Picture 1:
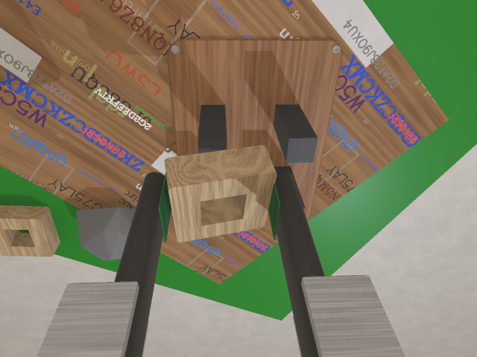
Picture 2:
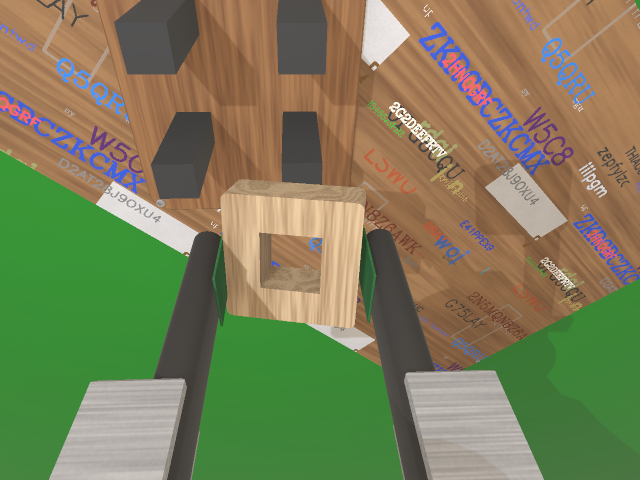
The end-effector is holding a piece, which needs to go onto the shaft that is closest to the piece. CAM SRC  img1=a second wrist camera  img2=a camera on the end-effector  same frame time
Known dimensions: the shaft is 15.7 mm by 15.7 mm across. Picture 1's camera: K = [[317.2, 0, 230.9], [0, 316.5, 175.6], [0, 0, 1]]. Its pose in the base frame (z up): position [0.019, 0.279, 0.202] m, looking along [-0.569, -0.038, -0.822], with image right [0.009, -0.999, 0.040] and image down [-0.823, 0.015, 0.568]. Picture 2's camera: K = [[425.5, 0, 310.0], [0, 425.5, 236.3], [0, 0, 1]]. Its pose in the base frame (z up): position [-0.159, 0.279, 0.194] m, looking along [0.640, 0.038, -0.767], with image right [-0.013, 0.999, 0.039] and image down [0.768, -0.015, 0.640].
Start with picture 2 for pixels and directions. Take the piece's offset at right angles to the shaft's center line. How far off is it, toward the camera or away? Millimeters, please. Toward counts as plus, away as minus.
-3.3 mm
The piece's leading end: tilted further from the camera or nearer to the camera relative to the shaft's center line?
further
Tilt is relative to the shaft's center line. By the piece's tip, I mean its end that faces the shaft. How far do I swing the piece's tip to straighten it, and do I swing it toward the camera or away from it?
17°, toward the camera
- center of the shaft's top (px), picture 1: (212, 151)
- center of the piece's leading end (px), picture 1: (215, 182)
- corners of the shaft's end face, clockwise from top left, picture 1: (197, 139), (227, 138), (227, 163), (199, 164)
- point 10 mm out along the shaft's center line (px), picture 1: (212, 161)
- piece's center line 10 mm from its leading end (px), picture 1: (220, 200)
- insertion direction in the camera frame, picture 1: [-0.04, -0.57, 0.82]
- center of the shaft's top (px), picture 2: (302, 180)
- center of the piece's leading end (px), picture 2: (299, 243)
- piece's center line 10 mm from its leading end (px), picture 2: (293, 256)
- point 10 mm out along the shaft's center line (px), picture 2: (302, 195)
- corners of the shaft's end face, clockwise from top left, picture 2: (281, 163), (322, 163), (321, 196), (282, 197)
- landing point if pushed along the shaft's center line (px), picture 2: (297, 188)
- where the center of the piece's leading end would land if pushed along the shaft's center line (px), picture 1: (215, 146)
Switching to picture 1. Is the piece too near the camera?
Yes
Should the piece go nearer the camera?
No
